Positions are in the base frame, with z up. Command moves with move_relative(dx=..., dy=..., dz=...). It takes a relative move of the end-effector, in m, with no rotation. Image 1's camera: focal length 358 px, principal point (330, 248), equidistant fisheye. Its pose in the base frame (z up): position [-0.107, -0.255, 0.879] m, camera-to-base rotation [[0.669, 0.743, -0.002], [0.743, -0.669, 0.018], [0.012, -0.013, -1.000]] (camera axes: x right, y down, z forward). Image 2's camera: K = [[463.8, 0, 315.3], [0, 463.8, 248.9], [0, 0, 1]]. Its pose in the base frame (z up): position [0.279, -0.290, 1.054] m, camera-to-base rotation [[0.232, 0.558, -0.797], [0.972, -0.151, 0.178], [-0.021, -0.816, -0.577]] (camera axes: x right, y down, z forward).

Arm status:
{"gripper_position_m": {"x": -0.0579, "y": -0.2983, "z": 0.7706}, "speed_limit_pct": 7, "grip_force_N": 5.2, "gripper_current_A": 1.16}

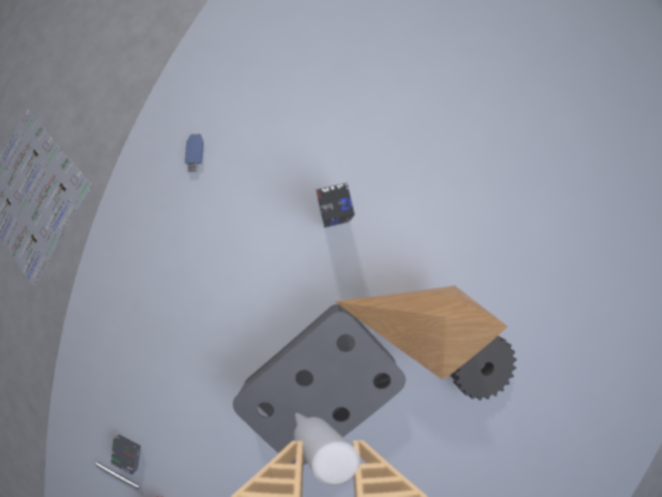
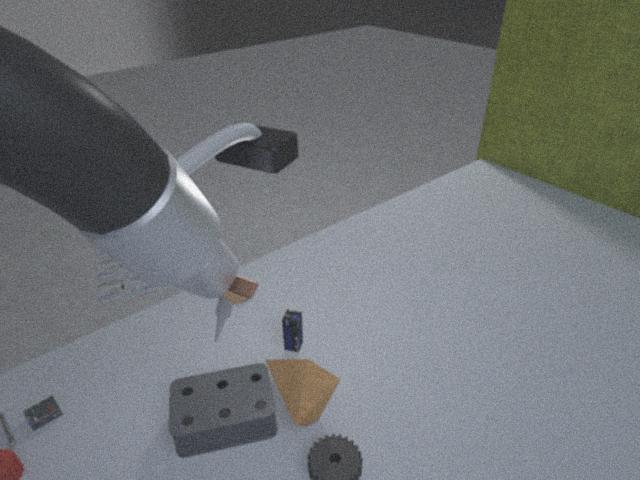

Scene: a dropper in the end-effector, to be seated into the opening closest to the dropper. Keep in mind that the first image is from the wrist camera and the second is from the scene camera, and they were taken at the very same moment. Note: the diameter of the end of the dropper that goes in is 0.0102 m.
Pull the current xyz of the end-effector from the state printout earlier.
{"x": -0.0579, "y": -0.2983, "z": 0.7706}
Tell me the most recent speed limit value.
7%
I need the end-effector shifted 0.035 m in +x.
move_relative(dx=0.0350, dy=0.0000, dz=0.0000)
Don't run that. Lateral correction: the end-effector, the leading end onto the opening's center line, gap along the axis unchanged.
move_relative(dx=0.0020, dy=-0.0021, dz=0.0000)
